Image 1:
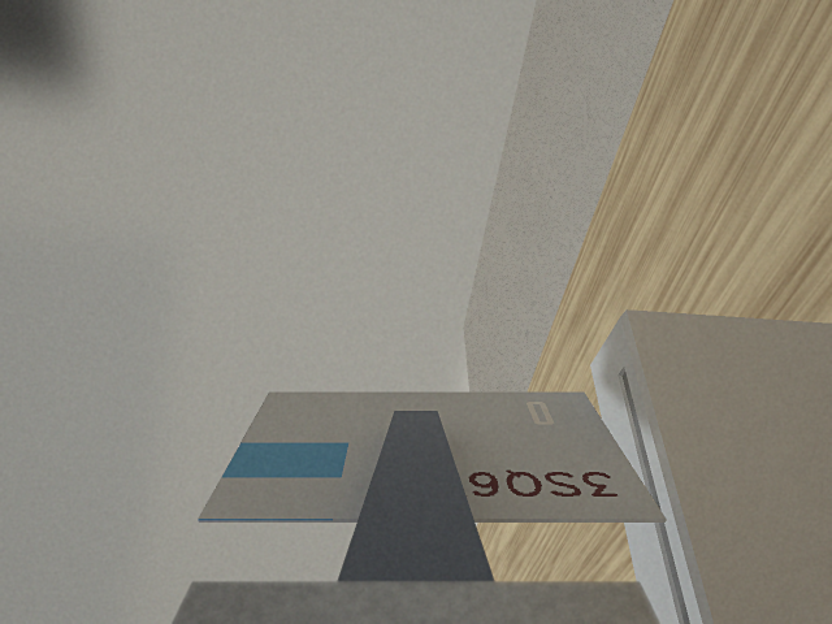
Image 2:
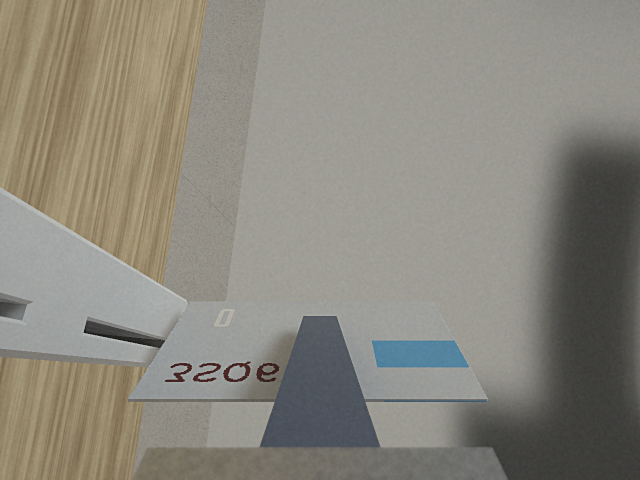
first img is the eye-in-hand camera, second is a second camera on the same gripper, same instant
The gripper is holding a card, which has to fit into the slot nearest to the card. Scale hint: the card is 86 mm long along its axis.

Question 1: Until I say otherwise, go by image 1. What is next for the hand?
Tilt the card's rear end 3° up in the image and 5° toward the camera, pivoting on its leading end. Roll it 35° clockwise, as seen from its rear end. Shift the card 7.6 mm down in the image and 3.5 mm toward the camera. Then push it straight in.
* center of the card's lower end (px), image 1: (617, 444)
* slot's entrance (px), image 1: (648, 481)
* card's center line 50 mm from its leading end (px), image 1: (398, 444)
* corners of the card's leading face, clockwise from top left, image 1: (586, 394), (663, 513), (663, 517), (585, 397)
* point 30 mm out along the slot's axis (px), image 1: (514, 475)
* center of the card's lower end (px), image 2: (164, 342)
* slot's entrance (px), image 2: (136, 337)
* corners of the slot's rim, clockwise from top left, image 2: (88, 319), (169, 341), (167, 349), (84, 332)
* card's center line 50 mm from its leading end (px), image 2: (333, 342)
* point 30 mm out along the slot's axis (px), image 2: (243, 348)
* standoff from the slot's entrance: 5.3 mm
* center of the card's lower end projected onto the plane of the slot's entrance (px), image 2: (147, 340)
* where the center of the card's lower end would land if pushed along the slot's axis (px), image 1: (639, 445)
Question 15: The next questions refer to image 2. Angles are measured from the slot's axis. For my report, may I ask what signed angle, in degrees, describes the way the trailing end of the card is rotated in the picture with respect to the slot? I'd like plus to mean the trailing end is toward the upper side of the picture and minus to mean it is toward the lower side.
+6°
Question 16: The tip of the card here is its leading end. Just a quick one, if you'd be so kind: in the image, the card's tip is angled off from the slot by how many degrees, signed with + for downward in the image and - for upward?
+6°
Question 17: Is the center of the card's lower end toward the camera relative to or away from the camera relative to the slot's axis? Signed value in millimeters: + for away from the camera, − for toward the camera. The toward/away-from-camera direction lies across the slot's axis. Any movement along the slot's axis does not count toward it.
8.4
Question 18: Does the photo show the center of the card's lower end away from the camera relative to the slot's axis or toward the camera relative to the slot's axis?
away
